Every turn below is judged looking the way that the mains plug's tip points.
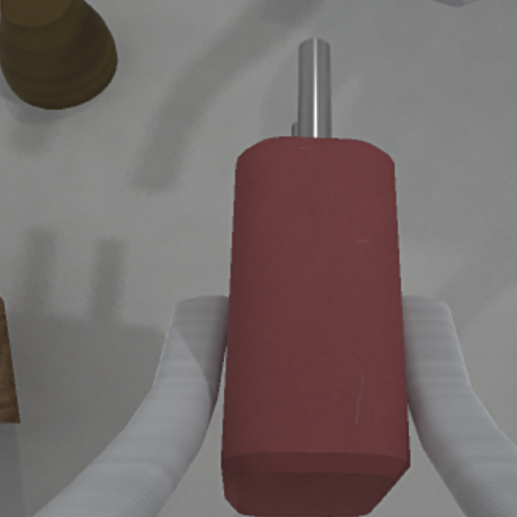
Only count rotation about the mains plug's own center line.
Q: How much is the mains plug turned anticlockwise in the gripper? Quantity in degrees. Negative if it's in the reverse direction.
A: -4.1

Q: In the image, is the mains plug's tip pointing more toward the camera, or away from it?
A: Away
